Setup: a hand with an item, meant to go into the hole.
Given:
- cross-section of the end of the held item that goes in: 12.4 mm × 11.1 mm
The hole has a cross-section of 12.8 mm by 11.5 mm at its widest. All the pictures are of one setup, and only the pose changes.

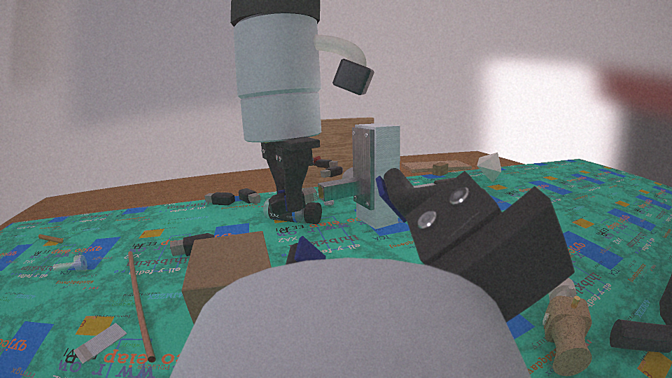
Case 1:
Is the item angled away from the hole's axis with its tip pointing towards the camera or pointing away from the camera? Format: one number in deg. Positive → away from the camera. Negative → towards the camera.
-2

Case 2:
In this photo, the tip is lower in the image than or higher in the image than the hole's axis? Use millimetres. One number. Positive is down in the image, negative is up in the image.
0.8
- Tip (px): [315, 194]
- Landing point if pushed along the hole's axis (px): [321, 193]

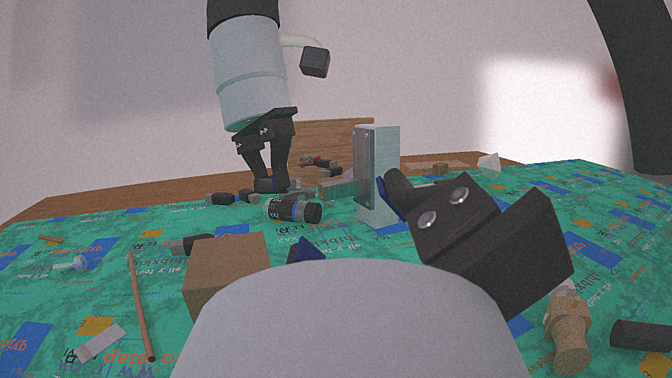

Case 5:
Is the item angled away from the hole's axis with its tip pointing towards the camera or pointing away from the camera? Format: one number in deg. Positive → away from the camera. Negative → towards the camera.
-26

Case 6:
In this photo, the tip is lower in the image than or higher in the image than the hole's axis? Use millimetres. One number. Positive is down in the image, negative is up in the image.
-11.4
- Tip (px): [301, 183]
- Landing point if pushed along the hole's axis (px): [319, 180]

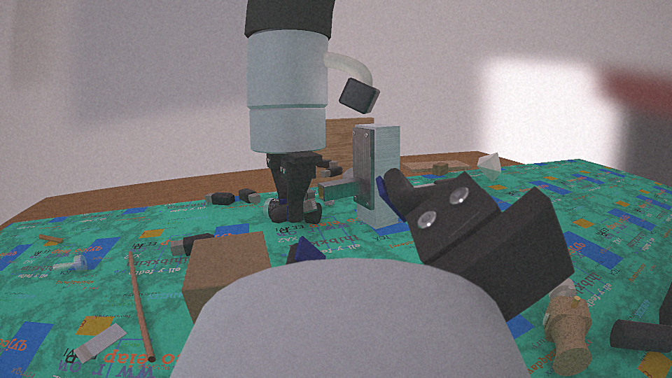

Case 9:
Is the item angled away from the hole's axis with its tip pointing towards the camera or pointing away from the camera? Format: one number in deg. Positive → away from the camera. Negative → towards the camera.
-17

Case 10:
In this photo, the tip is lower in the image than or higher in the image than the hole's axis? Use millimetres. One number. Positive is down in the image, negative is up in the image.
10.5
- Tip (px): [315, 204]
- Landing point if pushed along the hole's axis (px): [322, 202]

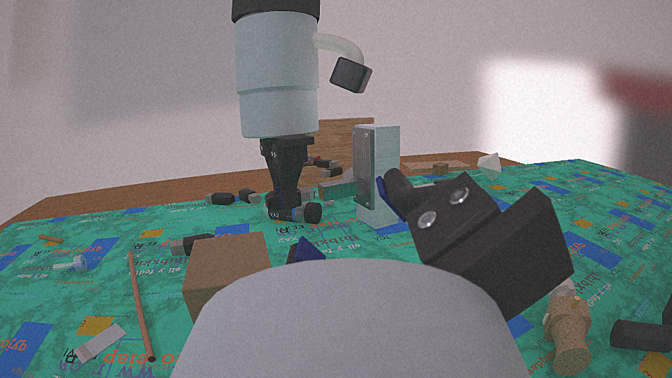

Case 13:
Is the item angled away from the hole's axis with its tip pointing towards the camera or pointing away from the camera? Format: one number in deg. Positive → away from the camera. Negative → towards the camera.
0

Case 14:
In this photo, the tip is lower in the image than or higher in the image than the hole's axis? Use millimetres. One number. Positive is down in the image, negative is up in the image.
0.0
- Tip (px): [311, 194]
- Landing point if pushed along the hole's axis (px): [320, 192]

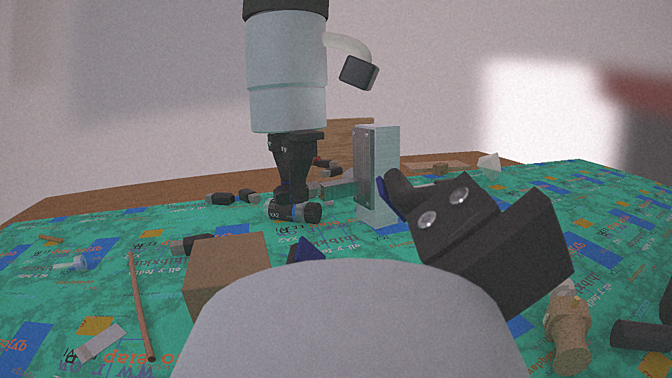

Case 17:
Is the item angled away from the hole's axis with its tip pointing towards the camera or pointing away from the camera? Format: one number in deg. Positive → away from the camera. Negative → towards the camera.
-2

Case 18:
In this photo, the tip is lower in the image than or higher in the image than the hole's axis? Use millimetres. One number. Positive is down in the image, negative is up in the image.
-4.0
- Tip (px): [319, 188]
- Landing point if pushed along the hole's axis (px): [319, 188]

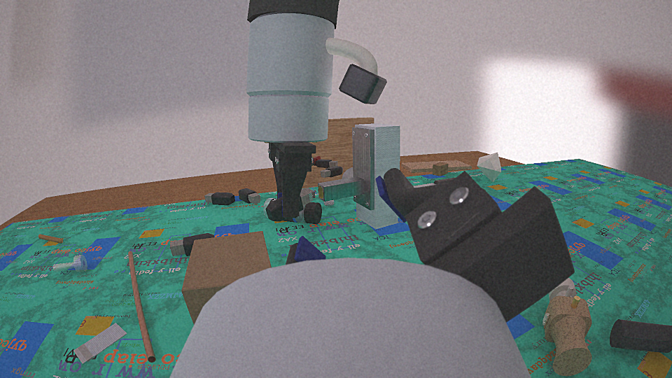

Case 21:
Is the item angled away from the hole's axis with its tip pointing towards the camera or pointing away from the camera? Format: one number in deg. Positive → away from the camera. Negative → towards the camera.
11

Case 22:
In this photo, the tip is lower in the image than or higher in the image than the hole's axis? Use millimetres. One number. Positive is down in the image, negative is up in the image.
0.8
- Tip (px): [309, 195]
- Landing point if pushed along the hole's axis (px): [321, 193]

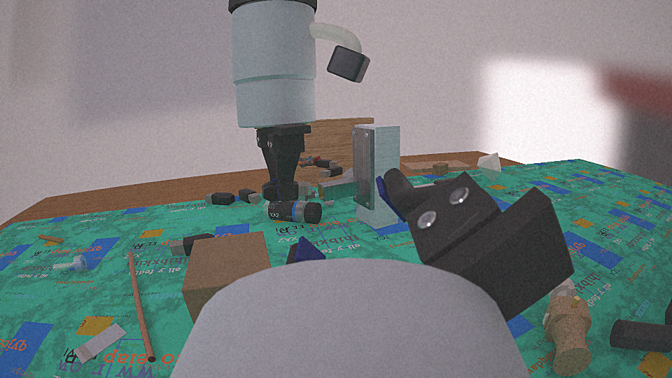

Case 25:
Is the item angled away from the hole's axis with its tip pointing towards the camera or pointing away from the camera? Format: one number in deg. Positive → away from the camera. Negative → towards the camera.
-1

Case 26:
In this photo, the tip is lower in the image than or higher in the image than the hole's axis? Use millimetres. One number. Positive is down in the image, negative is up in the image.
-5.2
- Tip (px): [310, 188]
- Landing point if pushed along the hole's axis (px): [321, 186]

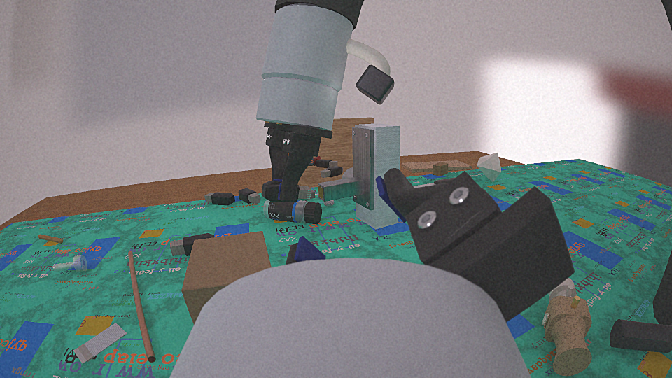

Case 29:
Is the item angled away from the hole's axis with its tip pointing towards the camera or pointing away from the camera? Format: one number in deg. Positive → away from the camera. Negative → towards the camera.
8

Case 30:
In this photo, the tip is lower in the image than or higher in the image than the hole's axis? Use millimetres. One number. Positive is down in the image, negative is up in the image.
-1.3
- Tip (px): [308, 193]
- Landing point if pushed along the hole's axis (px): [320, 191]
